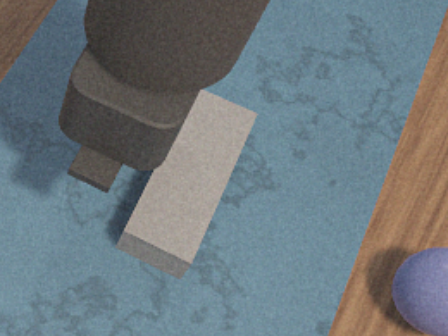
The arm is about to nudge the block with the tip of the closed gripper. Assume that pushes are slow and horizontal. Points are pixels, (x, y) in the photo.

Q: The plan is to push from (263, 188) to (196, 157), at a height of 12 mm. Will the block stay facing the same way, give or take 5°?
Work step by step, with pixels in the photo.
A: In the photo, it goes mostly left.
The center of mass is at (188, 179).
The push's line passes above the center of mass.
Pushing left, above the center of mass, turns it counterclockwise.
Answer: No
